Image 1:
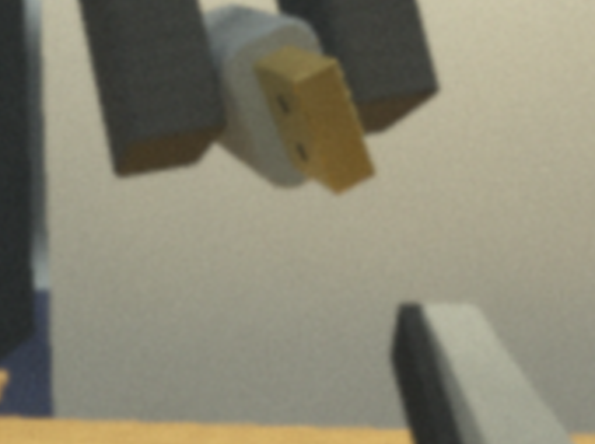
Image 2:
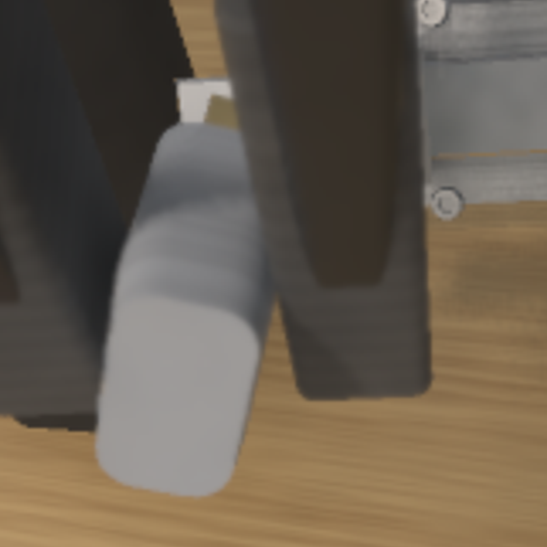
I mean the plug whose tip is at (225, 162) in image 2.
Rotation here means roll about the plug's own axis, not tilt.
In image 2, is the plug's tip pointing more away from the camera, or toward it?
Away
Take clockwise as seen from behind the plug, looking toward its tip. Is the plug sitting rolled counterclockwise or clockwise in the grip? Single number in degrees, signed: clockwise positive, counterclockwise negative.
17
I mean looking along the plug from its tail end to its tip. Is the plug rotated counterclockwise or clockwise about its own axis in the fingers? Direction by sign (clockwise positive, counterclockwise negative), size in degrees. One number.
17
